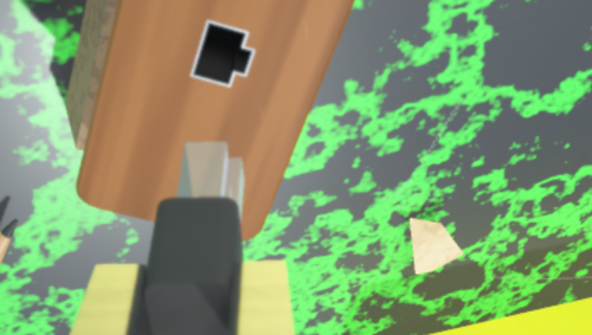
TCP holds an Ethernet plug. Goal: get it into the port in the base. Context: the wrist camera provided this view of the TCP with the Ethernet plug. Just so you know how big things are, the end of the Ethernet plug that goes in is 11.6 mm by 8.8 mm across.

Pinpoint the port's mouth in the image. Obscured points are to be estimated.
[219, 54]

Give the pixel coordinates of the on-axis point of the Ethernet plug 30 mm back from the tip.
[193, 302]

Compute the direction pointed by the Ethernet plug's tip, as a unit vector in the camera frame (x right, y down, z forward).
[-0.03, -0.66, 0.75]

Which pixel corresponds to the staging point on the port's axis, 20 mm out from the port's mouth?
[211, 116]

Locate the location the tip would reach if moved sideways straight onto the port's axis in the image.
[204, 166]

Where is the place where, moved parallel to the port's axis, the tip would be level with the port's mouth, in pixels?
[223, 56]

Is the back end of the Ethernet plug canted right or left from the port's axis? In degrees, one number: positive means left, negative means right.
0

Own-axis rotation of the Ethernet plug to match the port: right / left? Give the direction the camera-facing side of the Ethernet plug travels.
Right

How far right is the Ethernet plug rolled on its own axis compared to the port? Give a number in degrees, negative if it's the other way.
-20

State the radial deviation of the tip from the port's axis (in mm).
0.8 mm
